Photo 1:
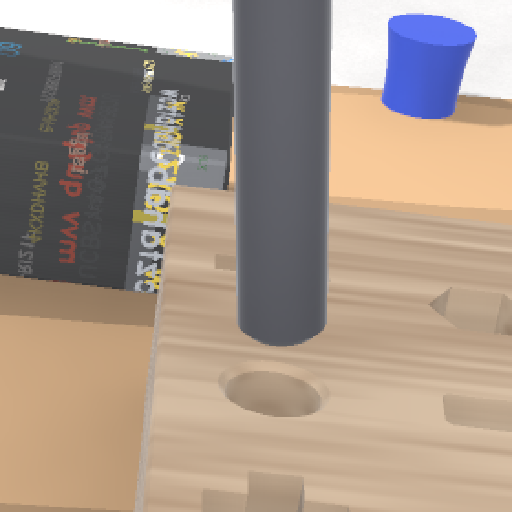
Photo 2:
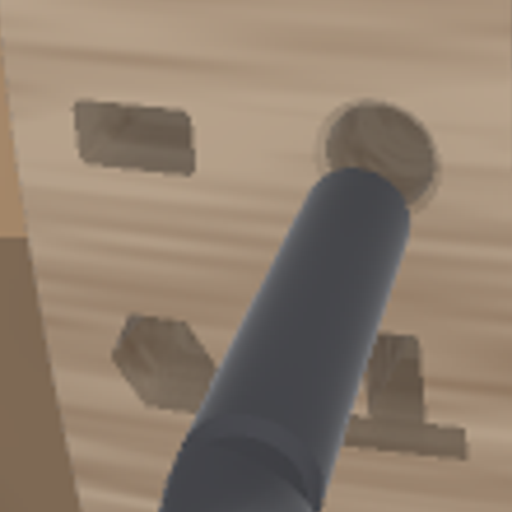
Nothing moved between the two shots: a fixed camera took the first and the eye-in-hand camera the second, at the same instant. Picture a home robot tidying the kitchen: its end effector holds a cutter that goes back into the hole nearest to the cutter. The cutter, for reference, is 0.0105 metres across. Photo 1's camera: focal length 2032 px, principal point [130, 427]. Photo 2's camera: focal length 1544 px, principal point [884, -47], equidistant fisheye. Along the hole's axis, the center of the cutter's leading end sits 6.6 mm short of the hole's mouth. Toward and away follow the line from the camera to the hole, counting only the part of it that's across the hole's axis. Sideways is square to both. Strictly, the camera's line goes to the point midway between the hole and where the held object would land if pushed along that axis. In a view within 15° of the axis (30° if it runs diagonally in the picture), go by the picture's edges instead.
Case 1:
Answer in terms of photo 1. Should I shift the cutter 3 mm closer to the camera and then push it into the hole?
Not yet. Swing the cutter's tail end 7.9° right and 3.5° farther from the camera, pivoting on its leading end. Then make that move, and push it straight in.
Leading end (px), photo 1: [281, 327]
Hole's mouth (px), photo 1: [274, 388]
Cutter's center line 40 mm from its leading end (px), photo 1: [282, 1]
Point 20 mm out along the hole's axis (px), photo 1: [299, 234]
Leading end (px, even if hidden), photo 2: [358, 215]
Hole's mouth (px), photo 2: [376, 161]
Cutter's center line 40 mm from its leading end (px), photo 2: [270, 429]
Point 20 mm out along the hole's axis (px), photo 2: [310, 251]
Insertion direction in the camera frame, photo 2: [0.00, -0.27, 0.96]
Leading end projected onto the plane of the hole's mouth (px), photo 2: [378, 187]
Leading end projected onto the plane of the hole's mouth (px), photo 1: [274, 376]

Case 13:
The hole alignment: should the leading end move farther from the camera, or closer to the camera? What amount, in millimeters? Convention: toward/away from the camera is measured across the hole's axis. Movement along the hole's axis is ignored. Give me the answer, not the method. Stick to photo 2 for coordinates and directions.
Closer, 2 mm

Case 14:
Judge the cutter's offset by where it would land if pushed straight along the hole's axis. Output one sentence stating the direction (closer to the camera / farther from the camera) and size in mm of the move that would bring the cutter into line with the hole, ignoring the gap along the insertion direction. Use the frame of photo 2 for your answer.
Move it 2 mm closer to the camera.
